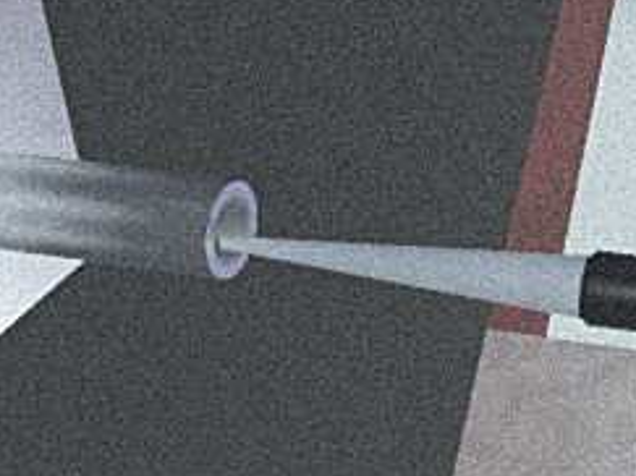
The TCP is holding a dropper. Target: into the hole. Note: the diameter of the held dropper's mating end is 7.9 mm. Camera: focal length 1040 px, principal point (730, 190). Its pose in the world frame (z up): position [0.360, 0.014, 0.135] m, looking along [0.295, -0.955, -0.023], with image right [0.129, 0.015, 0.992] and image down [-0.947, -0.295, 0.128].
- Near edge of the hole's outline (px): (214, 227)

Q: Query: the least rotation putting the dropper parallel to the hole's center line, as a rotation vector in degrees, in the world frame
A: [0, 0, 0]

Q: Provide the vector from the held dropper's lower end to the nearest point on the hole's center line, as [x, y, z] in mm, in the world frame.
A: [2.1, -1.9, 0.0]

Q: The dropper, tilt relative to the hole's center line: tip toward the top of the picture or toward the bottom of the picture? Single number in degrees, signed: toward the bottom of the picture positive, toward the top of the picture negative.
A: 0.4
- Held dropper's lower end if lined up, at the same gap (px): (233, 230)
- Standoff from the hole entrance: 0.2 mm
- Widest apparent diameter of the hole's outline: 72 px
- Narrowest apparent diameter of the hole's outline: 35 px
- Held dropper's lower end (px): (222, 242)
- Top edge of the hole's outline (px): (238, 194)
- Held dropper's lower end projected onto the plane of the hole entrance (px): (221, 242)
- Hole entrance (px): (232, 230)

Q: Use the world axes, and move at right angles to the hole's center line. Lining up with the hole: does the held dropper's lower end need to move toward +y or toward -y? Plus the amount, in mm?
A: -y, 1.9 mm

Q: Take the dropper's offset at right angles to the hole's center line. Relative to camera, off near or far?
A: Near
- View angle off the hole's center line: 63.6°

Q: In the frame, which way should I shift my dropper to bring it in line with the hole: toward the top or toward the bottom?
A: top

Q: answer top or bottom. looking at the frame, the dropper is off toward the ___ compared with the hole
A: bottom
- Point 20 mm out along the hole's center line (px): (385, 250)
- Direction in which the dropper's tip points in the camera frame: [-0.99, -0.12, 0.03]
